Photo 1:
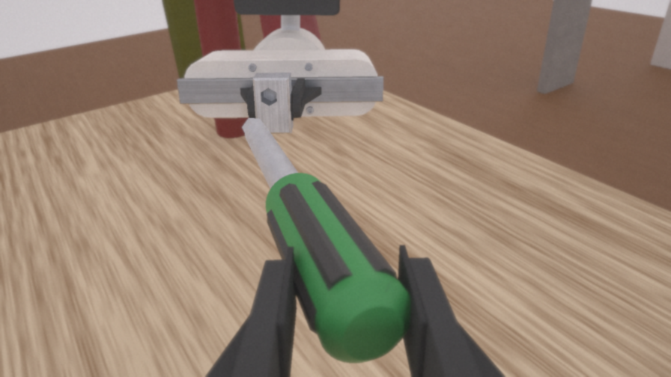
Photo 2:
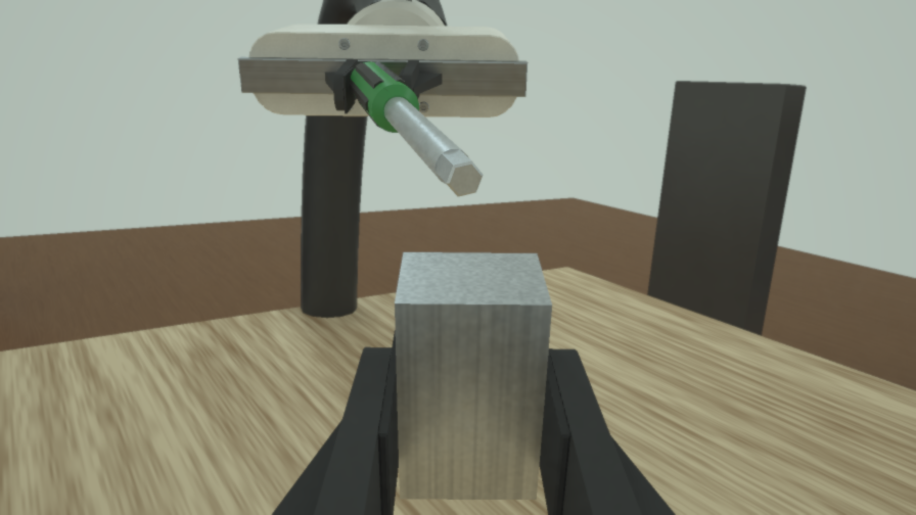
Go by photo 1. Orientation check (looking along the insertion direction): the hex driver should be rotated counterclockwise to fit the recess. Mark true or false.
False
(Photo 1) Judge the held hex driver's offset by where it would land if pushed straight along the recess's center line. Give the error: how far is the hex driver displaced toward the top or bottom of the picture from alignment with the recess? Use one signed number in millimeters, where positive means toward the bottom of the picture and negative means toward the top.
-1.1 mm
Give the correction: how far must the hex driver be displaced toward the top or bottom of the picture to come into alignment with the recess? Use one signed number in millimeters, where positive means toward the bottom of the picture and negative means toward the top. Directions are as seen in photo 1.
+1.1 mm
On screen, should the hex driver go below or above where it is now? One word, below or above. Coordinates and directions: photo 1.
below
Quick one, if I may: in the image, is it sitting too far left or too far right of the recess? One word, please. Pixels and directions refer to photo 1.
right
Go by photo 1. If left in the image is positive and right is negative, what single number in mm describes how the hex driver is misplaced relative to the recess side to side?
-0.8 mm
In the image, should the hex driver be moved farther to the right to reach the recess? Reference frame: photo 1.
No
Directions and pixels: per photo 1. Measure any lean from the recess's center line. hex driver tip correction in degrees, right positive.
16
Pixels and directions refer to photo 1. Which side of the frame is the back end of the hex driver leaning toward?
Right
